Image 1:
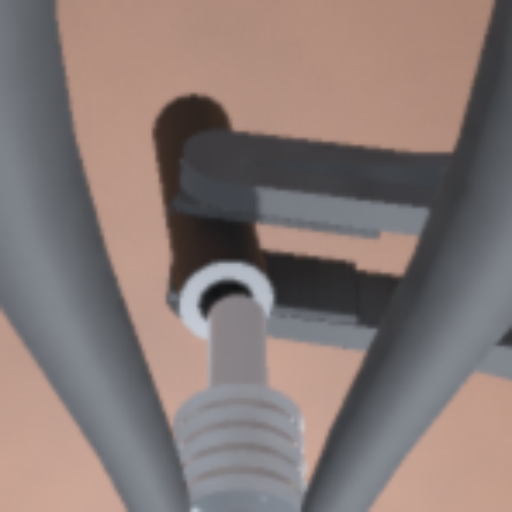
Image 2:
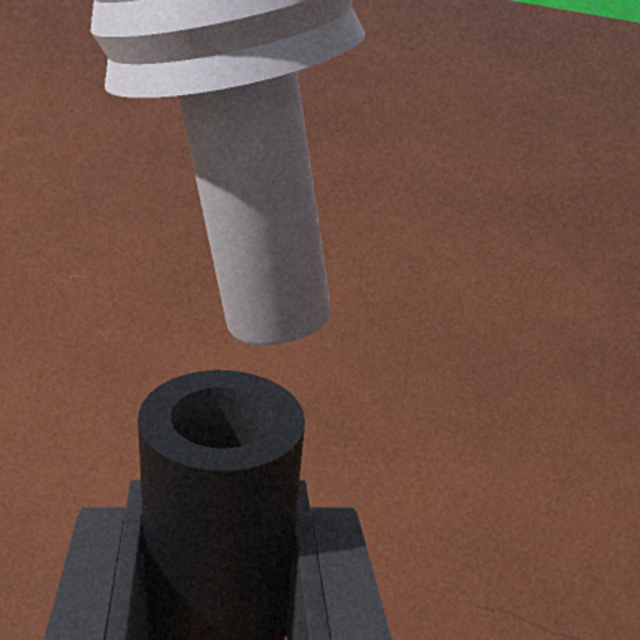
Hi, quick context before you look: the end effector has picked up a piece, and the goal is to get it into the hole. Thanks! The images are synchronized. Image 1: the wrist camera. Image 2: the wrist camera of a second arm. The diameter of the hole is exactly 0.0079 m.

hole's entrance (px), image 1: (226, 303)
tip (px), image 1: (237, 315)
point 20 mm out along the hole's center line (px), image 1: (244, 395)
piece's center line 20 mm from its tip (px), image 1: (238, 437)
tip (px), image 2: (279, 320)
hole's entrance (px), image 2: (221, 416)
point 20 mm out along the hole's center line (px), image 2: (226, 169)
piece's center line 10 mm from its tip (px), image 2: (255, 187)
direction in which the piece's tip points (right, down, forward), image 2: [0.19, 0.84, 0.51]
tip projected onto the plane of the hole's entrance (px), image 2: (273, 416)
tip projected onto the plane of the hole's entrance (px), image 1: (229, 277)
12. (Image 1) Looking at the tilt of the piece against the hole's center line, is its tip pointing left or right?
right
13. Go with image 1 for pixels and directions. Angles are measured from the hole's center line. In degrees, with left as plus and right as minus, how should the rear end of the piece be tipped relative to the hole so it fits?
-8.2°
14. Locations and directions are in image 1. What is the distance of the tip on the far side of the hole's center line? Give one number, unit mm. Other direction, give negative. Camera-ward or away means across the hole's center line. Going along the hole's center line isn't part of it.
-4
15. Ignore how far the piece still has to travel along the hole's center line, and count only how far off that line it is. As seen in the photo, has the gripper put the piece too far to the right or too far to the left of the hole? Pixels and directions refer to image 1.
It has put it too far to the right.
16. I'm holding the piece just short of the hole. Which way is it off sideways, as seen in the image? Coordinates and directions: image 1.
Right.
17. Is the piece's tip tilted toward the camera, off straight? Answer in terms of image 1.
Yes.
